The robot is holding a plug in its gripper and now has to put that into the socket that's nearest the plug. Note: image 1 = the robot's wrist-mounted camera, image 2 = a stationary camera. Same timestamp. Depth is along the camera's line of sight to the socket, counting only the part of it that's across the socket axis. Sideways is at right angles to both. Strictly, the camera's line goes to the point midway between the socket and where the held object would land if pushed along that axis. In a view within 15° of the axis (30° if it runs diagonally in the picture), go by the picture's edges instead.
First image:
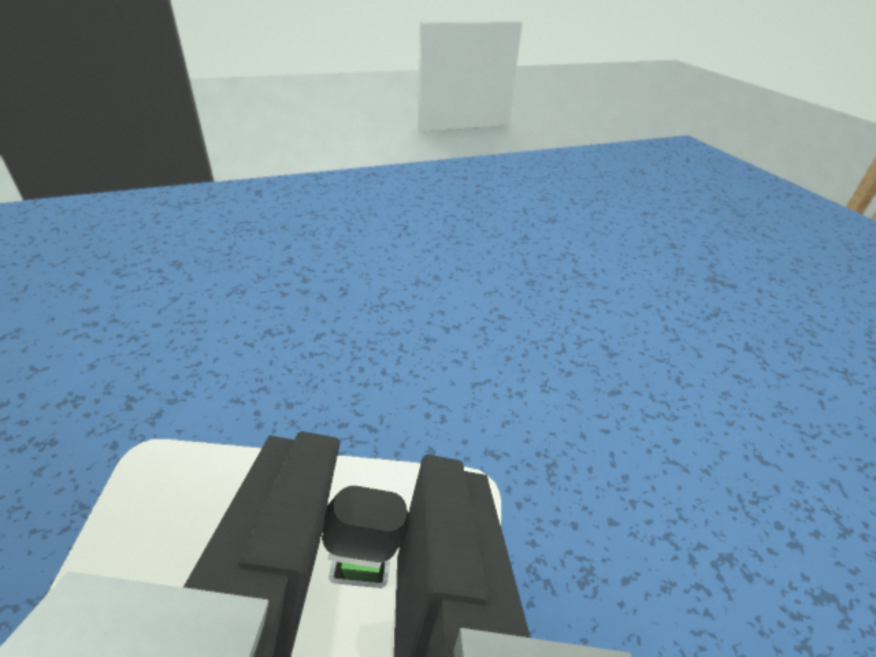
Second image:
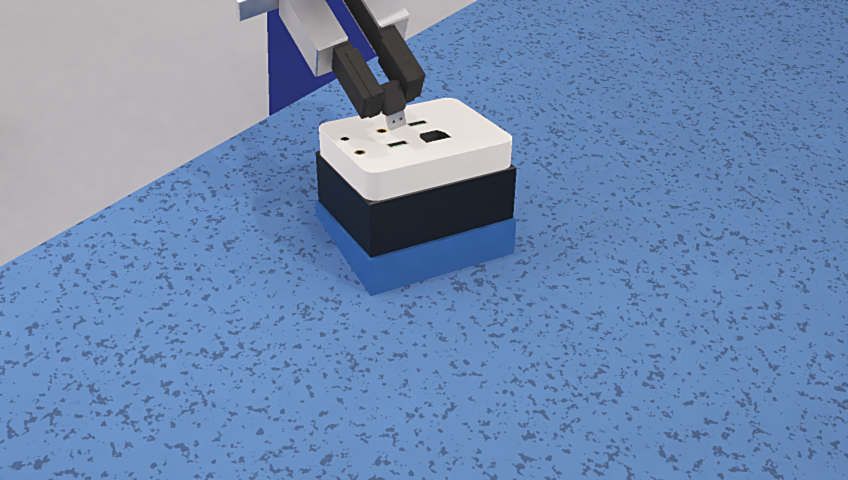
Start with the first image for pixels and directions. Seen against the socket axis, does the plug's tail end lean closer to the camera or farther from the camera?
closer

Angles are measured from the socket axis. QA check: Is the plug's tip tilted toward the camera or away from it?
The tip is tilted 5.2° away from the camera.
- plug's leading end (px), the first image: (355, 554)
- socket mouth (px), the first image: (359, 570)
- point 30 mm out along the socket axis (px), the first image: (347, 527)
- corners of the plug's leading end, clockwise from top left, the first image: (331, 540), (382, 548), (379, 568), (327, 560)
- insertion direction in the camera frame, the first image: [-0.03, 0.65, 0.76]
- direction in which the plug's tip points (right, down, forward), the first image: [-0.22, 0.62, 0.75]
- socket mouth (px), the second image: (397, 143)
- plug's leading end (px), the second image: (397, 126)
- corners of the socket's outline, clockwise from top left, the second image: (387, 144), (404, 140), (407, 143), (390, 147)
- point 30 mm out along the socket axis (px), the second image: (397, 101)
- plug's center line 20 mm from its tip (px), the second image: (391, 99)
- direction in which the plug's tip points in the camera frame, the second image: [0.16, 0.79, 0.59]
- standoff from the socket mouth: 12 mm
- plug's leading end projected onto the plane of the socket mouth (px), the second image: (397, 144)
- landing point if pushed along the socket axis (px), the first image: (359, 569)
